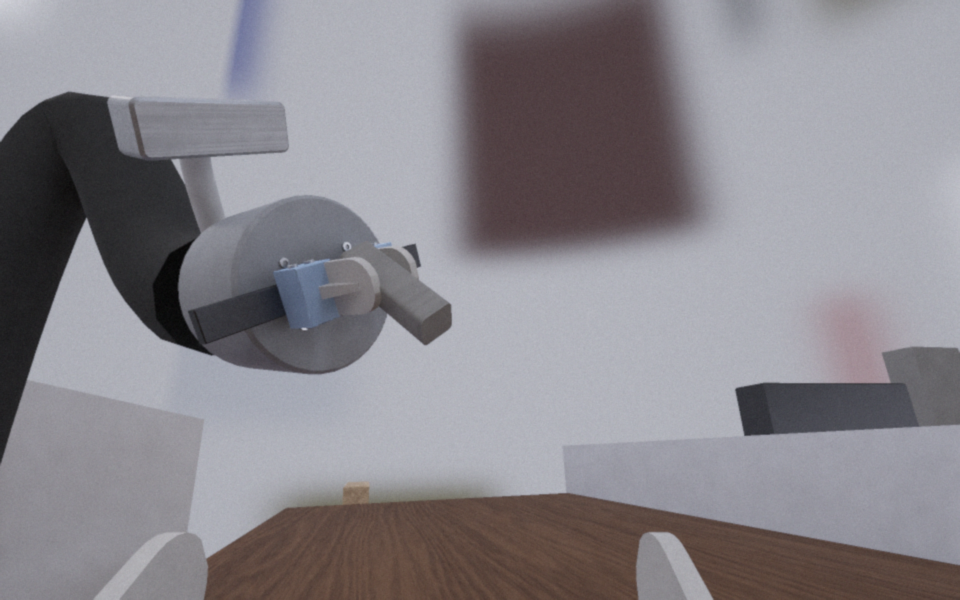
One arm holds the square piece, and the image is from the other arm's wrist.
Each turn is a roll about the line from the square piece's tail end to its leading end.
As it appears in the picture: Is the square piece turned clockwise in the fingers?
No
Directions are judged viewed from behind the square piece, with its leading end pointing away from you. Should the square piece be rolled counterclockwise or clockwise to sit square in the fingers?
Counterclockwise
